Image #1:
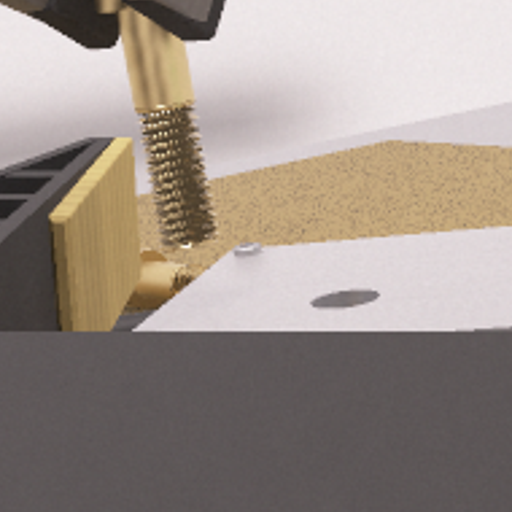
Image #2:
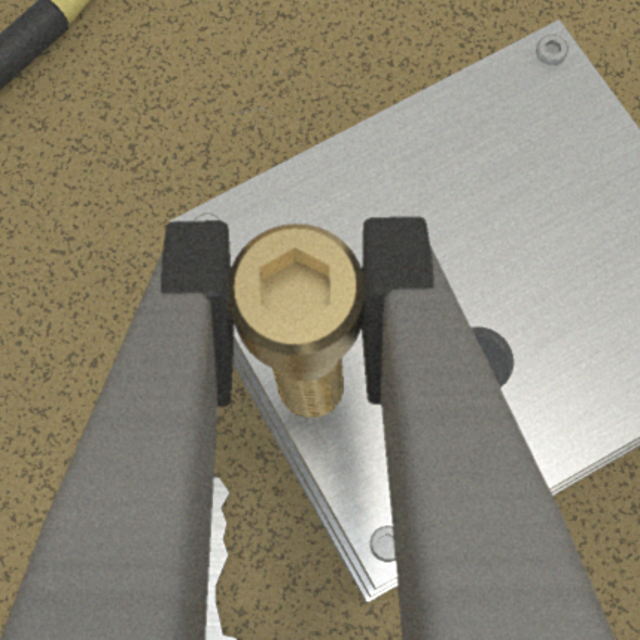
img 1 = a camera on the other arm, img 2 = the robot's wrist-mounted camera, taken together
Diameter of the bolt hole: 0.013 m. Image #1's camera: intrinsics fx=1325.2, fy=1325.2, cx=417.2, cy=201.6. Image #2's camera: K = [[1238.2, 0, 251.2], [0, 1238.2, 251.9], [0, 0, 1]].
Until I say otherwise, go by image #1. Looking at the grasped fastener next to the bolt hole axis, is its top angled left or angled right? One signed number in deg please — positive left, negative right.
2
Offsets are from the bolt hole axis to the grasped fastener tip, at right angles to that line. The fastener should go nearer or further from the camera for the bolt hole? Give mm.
Nearer, 17 mm.
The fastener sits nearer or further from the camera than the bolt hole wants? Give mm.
Further, 17 mm.
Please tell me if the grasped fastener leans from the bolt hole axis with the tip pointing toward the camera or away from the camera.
toward
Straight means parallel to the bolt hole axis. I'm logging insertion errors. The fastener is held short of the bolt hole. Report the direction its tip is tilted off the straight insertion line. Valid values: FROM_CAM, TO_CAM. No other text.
TO_CAM
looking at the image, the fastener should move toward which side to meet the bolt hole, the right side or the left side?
the right side
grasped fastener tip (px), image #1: [190, 244]
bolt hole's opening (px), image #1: [345, 299]
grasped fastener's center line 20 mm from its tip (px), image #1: [171, 143]
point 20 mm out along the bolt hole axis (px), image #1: [331, 193]
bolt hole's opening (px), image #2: [478, 360]
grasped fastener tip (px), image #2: [310, 386]
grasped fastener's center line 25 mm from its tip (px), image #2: [304, 348]
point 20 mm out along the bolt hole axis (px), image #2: [494, 329]
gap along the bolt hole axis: 11 mm
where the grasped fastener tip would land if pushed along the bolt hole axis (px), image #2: [310, 400]
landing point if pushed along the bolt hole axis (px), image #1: [198, 299]
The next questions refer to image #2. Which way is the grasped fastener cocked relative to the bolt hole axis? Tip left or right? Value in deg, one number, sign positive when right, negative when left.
2
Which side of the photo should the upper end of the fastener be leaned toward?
The right.
